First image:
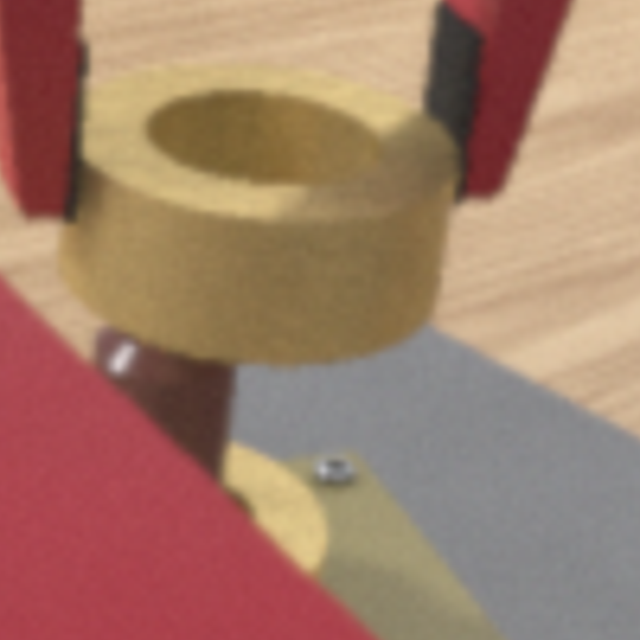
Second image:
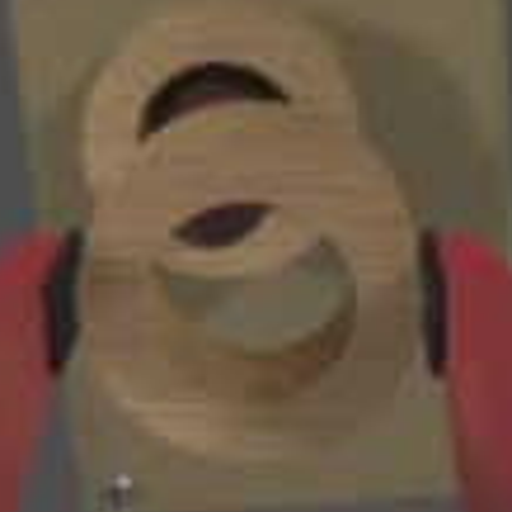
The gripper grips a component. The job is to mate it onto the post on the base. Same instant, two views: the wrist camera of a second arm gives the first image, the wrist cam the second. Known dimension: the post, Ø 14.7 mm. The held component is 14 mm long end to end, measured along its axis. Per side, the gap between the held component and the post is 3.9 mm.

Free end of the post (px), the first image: (168, 329)
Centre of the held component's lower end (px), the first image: (248, 274)
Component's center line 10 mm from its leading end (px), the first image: (258, 179)
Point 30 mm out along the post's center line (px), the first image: (192, 43)
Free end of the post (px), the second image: (207, 195)
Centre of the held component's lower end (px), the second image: (254, 258)
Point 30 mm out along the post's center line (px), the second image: (184, 285)
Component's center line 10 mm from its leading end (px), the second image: (250, 289)
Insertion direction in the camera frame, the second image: [0.01, -0.35, 0.94]
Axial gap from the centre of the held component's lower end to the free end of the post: 8.1 mm
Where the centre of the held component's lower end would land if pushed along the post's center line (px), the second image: (257, 235)
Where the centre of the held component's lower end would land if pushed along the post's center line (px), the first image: (240, 349)

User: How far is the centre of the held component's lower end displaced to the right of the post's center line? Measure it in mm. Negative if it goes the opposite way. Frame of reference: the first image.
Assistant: +7.3

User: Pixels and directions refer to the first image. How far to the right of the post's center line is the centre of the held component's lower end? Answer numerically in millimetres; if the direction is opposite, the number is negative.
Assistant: +7.3

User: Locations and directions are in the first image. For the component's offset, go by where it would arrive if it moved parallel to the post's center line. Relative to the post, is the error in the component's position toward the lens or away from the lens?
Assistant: Toward the lens

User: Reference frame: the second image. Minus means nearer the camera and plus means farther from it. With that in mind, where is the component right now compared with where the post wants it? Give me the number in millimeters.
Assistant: +3.7 mm

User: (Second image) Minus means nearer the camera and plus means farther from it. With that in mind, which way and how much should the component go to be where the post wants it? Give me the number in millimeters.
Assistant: -3.7 mm
